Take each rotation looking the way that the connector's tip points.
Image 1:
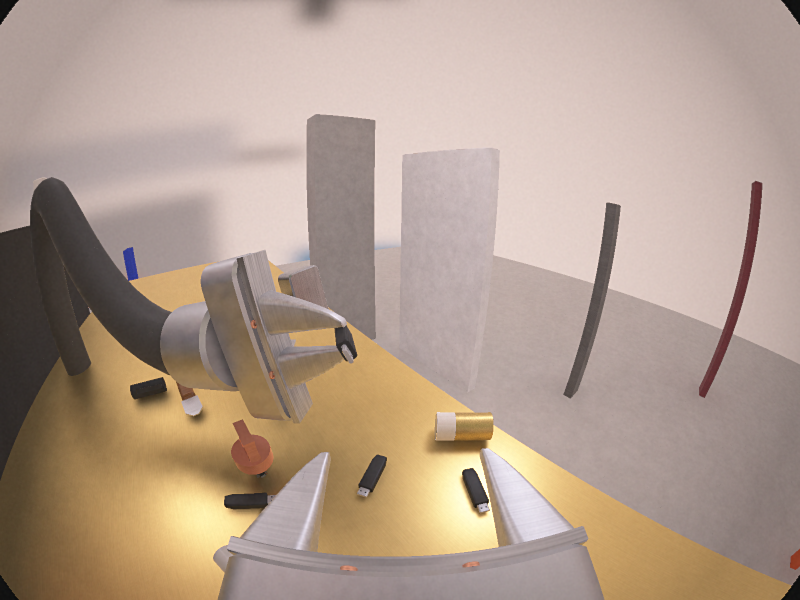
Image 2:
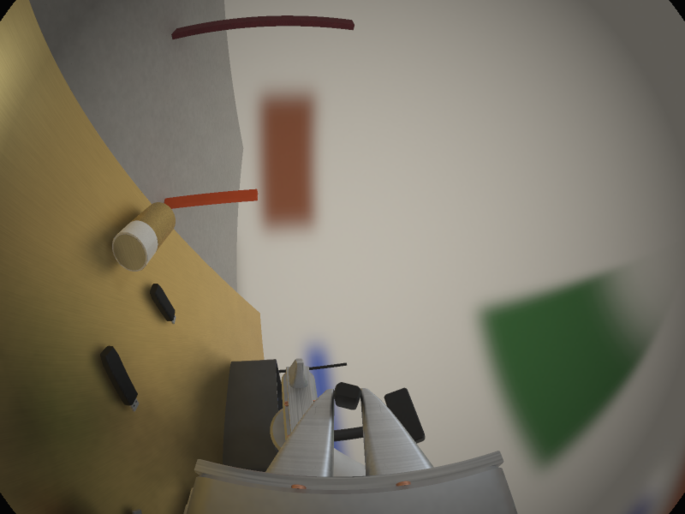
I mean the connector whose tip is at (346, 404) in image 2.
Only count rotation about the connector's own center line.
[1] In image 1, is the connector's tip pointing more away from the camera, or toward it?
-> toward
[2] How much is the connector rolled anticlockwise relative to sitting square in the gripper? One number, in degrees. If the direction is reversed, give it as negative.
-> -16
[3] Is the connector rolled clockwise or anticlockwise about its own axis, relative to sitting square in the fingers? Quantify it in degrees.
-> 16° clockwise
